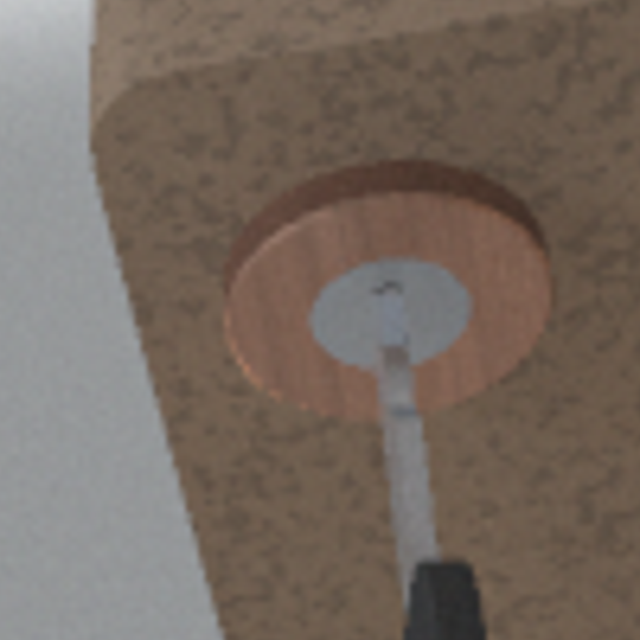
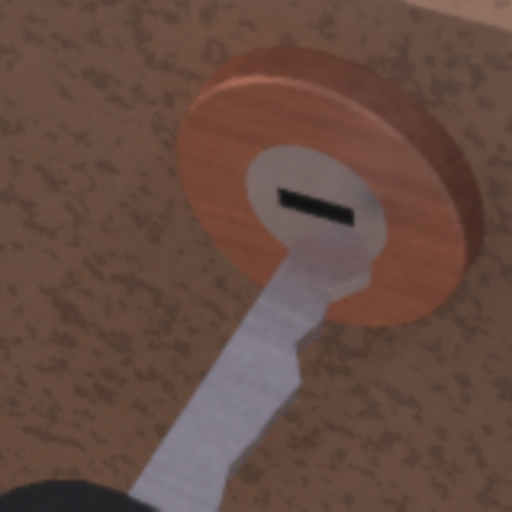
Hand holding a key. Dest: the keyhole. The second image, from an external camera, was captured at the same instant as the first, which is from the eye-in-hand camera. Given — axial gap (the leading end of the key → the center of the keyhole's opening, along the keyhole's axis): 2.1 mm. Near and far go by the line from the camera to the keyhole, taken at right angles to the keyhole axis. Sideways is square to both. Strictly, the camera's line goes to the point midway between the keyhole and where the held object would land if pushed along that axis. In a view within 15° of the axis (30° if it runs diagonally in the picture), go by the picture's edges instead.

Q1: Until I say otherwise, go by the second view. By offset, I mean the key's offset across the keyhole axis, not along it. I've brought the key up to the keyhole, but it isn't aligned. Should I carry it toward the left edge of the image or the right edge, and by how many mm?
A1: The left edge, 3.6 mm
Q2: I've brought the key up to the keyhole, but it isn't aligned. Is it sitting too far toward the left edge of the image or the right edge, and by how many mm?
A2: The right edge, 3.6 mm
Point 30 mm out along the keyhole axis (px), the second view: (134, 479)
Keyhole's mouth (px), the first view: (390, 315)
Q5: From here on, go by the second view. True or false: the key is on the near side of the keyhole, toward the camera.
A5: True
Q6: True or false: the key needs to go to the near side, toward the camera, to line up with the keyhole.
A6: False
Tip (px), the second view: (351, 236)
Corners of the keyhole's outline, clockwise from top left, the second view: (277, 186), (353, 208), (355, 227), (279, 205)
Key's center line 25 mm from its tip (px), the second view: (203, 465)
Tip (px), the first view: (384, 298)
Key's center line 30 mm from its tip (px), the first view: (425, 607)
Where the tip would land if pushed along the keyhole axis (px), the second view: (362, 218)
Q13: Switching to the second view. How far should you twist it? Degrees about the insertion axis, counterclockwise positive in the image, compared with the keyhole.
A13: +11
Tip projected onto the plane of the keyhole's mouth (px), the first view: (382, 279)
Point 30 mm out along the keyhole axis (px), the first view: (431, 617)
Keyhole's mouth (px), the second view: (316, 207)
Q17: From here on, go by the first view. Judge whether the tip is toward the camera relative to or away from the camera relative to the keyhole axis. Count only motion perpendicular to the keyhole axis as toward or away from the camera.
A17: Toward
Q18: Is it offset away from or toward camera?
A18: Toward
